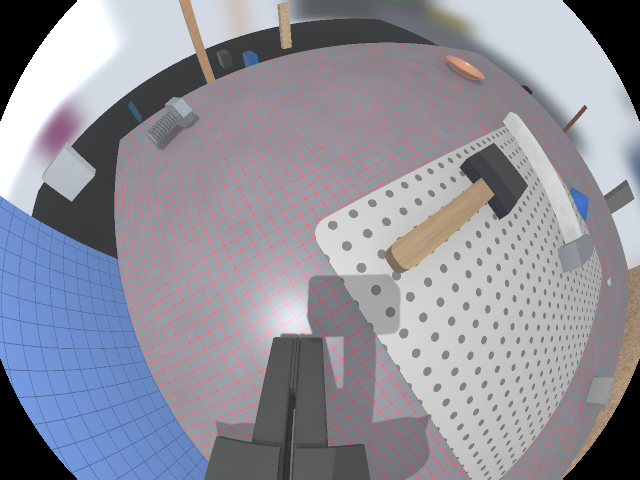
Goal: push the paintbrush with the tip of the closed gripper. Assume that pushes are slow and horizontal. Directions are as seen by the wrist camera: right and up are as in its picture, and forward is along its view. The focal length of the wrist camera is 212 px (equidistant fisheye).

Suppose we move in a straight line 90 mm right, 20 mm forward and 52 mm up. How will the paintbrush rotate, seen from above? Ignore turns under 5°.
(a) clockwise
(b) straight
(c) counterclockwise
b
